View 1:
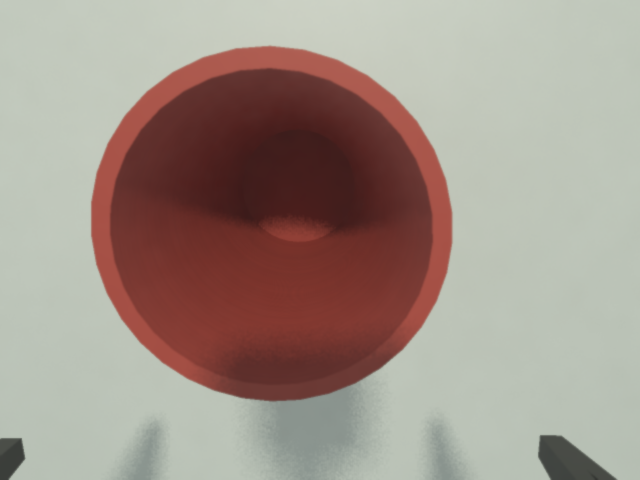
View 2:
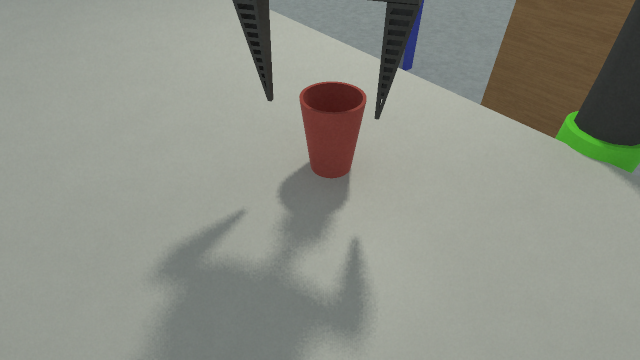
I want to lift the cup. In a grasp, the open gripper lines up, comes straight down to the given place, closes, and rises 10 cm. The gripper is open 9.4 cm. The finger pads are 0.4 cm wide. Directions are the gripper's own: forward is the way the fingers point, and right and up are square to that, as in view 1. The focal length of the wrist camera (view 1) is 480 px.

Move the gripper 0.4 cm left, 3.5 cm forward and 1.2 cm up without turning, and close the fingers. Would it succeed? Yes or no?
No

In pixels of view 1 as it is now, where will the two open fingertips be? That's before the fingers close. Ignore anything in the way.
(87, 317) and (466, 313)

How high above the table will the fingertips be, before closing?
5.8 cm
